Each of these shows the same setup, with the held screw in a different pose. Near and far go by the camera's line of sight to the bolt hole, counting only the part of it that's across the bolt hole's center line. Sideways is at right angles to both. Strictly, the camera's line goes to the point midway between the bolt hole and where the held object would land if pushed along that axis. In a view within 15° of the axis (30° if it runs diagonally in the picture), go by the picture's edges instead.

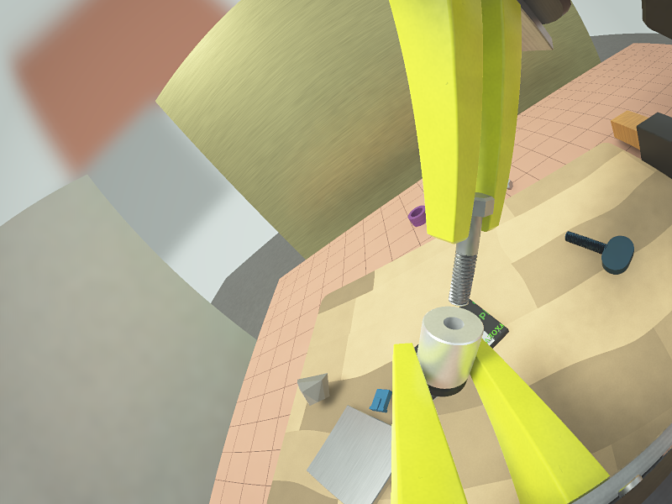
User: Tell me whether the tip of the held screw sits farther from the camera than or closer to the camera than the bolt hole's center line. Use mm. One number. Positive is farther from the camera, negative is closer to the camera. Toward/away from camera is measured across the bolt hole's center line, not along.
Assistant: 0.0
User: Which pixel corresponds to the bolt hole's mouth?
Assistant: [453, 323]

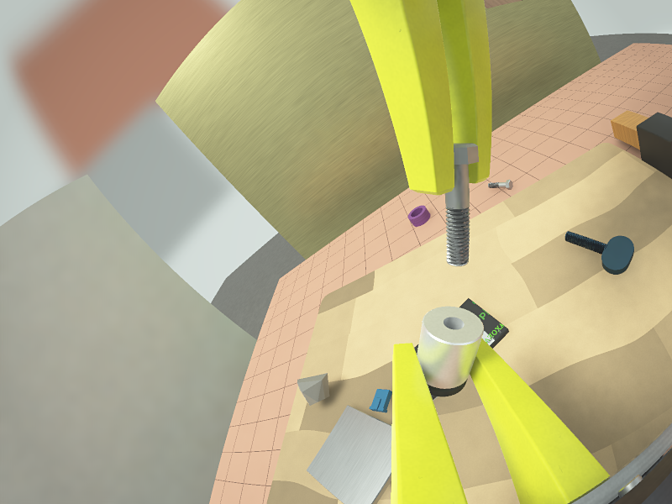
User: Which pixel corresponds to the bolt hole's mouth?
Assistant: [453, 323]

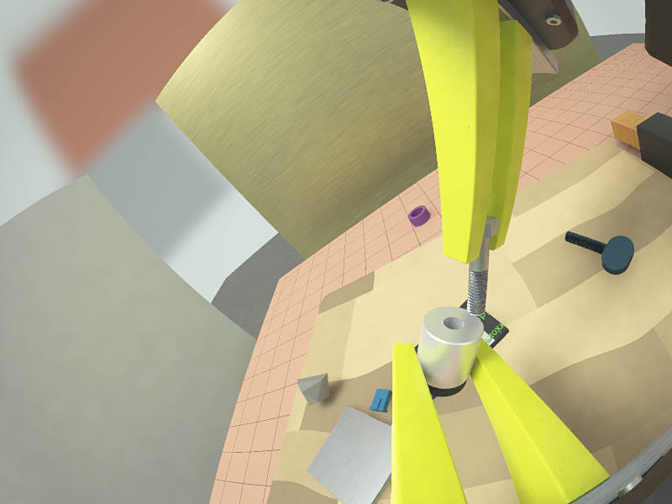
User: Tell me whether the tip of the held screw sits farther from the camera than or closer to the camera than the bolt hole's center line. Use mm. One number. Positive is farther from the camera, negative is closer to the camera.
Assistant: 7.9
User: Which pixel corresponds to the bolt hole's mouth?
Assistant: [453, 323]
